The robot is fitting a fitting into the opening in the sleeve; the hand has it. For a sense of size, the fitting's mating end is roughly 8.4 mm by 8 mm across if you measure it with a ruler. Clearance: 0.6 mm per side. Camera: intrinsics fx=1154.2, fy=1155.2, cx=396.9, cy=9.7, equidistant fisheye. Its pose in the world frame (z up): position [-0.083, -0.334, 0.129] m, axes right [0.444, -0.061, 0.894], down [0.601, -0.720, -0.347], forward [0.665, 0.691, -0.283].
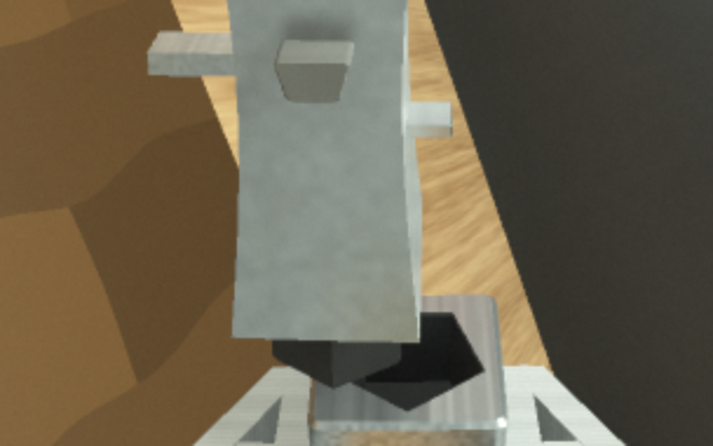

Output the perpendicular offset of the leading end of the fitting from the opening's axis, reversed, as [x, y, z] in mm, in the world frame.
[2.0, -0.2, 4.1]

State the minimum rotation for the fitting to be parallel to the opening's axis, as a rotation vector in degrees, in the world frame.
[2, -1, 5]

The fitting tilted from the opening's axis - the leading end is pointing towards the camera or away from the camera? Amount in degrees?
Towards, 6°

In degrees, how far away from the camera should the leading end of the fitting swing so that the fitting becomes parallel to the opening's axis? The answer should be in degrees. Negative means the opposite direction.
6
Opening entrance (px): (407, 354)
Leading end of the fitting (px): (338, 349)
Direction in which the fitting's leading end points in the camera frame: [0.00, 0.94, 0.35]
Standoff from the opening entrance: 1 mm
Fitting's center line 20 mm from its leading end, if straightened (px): (325, 90)
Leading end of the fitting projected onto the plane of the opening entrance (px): (338, 355)
